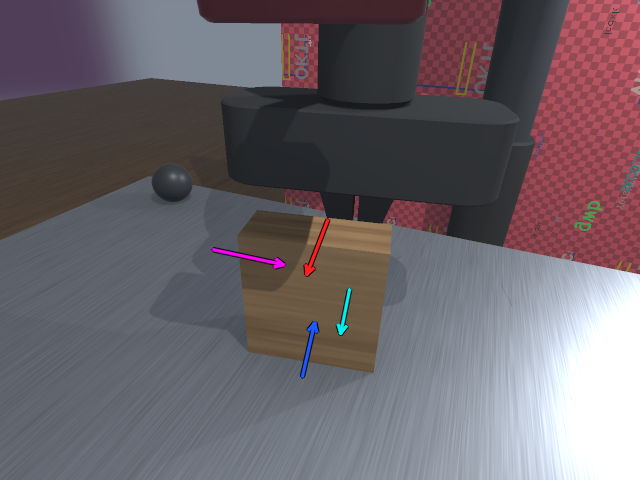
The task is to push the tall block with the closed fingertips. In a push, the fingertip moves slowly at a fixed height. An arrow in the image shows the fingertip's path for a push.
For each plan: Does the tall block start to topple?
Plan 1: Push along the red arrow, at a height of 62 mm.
Yes
